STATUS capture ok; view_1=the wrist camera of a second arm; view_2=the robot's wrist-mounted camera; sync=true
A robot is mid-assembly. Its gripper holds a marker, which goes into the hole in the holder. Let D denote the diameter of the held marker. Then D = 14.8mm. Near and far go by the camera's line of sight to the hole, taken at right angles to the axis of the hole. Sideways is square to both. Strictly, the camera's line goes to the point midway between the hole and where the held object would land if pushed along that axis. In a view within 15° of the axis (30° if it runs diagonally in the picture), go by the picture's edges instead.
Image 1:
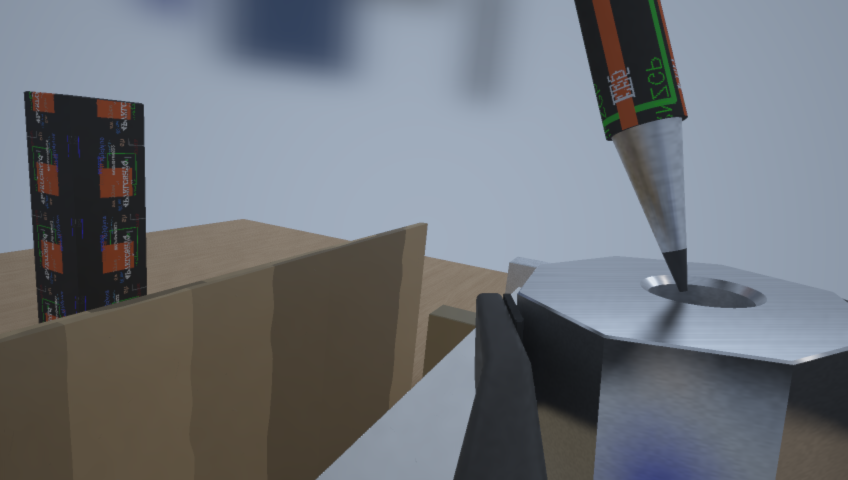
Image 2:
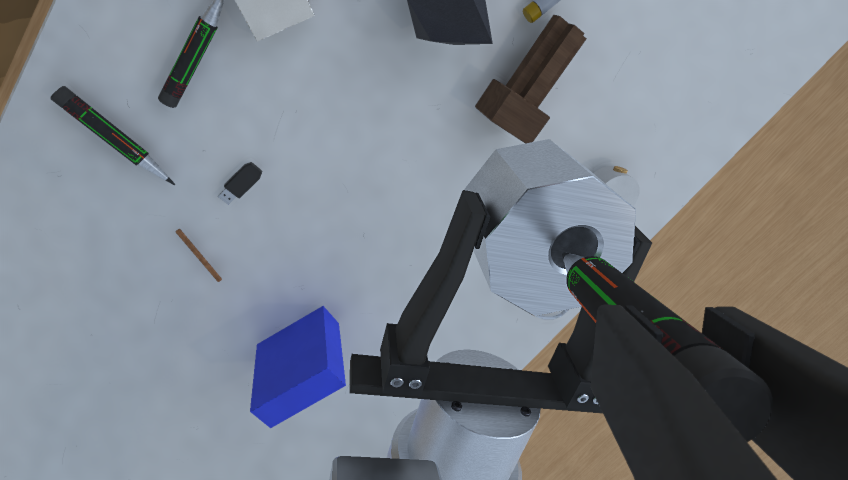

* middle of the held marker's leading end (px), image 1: (683,291)
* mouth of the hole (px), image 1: (700,289)
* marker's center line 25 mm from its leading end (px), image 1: (653,164)
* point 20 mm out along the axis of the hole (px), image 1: (712,187)
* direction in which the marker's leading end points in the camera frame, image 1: [0.21, 0.98, -0.04]
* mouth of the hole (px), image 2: (576,250)
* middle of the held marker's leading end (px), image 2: (564,254)
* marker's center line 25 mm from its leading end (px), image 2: (583,272)
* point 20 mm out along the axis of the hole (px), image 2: (599,279)
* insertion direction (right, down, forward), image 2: [-0.13, -0.47, 0.87]
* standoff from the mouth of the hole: 0.4 mm
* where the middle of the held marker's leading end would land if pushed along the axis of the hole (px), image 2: (563,253)
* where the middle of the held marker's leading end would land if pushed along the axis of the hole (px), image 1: (683,293)

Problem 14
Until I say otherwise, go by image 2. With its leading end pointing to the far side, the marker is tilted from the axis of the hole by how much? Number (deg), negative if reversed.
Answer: 18

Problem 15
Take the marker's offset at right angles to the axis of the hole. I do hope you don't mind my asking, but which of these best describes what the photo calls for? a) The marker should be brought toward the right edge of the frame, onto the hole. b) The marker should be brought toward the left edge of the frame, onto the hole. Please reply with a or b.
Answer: a

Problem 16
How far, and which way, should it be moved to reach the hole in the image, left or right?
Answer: 4.3 mm right

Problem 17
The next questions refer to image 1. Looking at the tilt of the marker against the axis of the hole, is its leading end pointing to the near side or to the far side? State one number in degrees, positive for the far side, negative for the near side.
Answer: -6

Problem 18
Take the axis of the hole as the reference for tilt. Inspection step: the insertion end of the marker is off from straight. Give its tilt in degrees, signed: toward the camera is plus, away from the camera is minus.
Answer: 6°

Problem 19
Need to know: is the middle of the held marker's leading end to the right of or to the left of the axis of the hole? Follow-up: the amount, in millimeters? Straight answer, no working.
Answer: 2.8 mm left

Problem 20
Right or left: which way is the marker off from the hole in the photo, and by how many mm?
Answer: Left, 2.8 mm
